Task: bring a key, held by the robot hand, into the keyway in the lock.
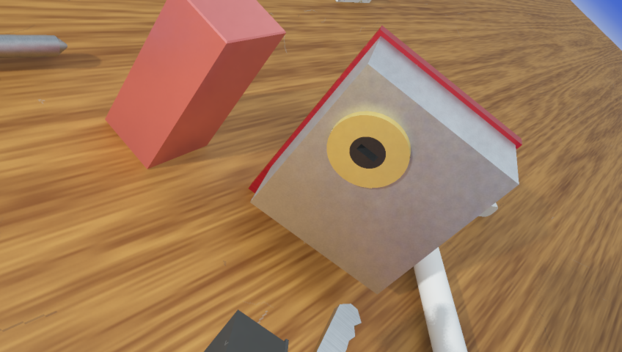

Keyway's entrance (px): (367, 152)
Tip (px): (351, 308)
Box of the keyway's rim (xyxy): [356, 143, 378, 161]
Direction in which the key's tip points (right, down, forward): [0.35, -0.45, 0.82]
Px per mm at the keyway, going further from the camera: 2.3
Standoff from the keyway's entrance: 73.2 mm
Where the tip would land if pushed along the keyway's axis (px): (389, 167)
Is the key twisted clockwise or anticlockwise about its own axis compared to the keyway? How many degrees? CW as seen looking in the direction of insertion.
0°
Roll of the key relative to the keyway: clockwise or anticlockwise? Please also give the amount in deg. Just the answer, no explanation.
0°
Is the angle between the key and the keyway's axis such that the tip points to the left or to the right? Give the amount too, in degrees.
Right, 7°
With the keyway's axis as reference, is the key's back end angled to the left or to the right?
Left
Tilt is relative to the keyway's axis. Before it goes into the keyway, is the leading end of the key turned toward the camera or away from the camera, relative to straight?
away
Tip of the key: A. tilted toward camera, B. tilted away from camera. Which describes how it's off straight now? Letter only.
B
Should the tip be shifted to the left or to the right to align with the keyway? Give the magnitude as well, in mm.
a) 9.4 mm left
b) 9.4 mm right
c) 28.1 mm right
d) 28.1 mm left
a
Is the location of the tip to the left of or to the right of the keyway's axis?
Right
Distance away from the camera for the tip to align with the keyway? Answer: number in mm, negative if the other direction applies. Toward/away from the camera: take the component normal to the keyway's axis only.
-3.3
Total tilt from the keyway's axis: 7°
